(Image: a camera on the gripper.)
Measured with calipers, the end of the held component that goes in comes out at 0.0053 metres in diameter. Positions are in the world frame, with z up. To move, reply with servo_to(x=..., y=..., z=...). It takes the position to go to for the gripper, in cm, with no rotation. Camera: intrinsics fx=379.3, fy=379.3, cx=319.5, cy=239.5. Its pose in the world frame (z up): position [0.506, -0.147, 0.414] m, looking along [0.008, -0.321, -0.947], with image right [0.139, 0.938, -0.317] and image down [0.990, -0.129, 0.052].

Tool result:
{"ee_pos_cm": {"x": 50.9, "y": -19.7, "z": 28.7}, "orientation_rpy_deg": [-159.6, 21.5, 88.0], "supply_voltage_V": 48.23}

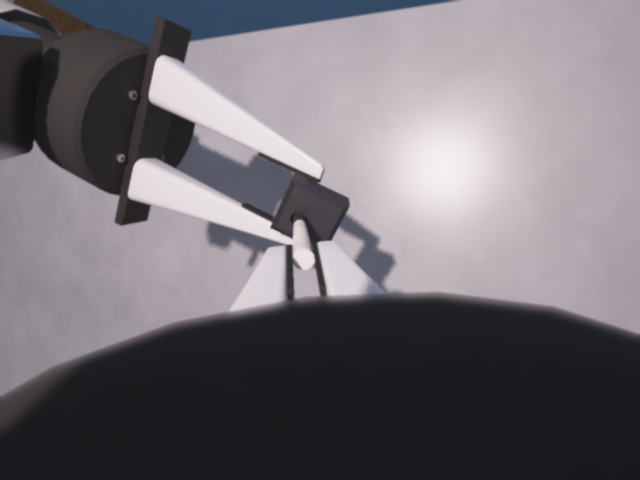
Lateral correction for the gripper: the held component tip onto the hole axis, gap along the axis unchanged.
servo_to(x=51.0, y=-19.8, z=28.7)
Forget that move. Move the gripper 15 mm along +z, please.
servo_to(x=50.9, y=-19.7, z=30.2)
